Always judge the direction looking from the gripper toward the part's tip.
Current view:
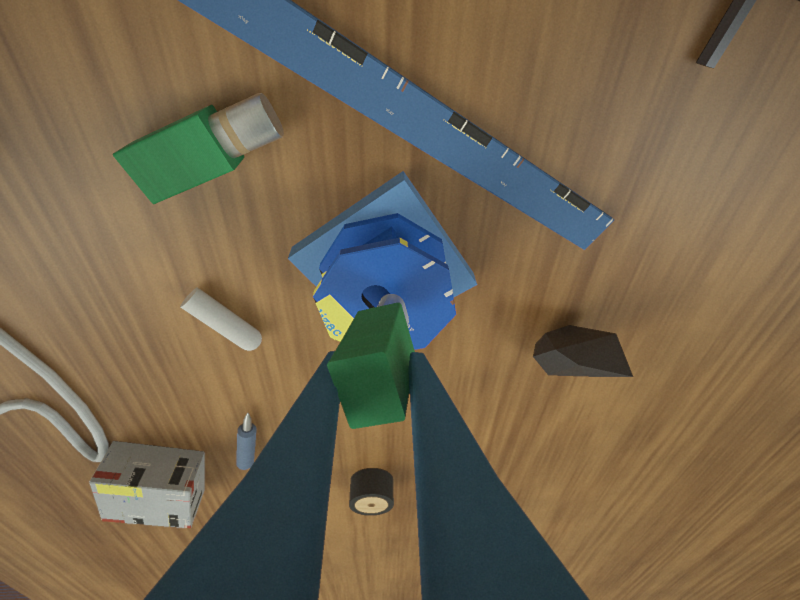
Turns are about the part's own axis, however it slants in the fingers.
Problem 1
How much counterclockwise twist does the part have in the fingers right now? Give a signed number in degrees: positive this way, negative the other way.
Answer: 18

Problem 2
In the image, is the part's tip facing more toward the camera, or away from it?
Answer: Away

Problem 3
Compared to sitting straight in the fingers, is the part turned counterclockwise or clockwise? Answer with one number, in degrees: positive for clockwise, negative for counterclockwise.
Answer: -18
